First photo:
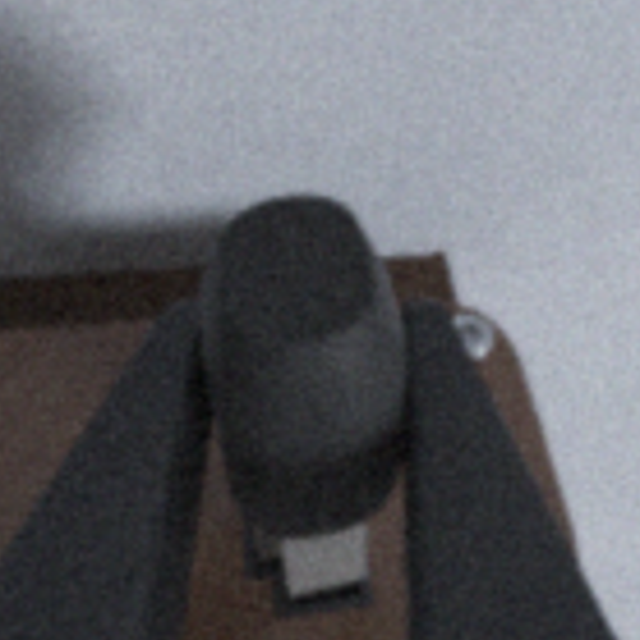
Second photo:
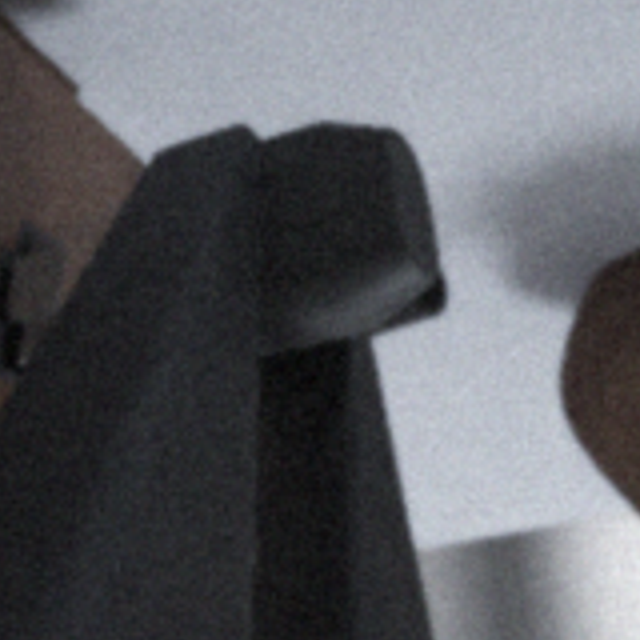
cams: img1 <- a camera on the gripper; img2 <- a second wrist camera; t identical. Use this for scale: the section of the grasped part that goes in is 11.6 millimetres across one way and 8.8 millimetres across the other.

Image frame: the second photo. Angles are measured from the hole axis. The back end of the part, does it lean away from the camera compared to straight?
No
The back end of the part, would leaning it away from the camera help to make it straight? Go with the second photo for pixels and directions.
Yes
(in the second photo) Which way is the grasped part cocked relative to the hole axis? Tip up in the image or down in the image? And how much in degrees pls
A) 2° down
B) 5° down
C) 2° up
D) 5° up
B
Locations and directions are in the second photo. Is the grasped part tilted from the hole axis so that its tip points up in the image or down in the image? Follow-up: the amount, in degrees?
Down, 5°
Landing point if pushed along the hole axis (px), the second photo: (32, 304)
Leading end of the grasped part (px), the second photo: (50, 301)
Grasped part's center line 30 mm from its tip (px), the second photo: (339, 222)
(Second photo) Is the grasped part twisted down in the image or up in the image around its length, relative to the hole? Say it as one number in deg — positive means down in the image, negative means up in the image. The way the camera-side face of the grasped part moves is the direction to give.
2
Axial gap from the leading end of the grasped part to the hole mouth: 0.0019 m
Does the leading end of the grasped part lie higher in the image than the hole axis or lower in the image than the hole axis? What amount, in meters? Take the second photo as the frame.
Higher, 0.0001 m
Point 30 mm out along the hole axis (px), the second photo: (337, 260)
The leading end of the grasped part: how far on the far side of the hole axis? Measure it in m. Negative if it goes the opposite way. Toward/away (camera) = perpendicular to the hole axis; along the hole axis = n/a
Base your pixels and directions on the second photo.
0.0000
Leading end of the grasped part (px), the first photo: (316, 519)
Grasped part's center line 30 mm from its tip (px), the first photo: (300, 323)
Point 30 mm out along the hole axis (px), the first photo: (361, 350)
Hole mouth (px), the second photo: (32, 305)
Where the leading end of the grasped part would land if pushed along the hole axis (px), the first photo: (314, 528)
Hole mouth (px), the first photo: (315, 529)
